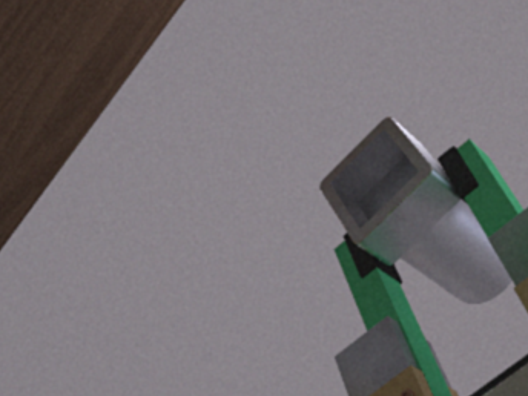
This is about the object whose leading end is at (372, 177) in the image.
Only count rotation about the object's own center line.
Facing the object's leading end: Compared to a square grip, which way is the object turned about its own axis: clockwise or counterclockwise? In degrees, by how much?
Counterclockwise, 7°

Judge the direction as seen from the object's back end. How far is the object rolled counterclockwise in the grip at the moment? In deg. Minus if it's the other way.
-7

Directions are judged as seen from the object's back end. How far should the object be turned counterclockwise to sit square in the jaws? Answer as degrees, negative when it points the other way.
+7

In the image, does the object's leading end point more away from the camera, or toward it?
Toward
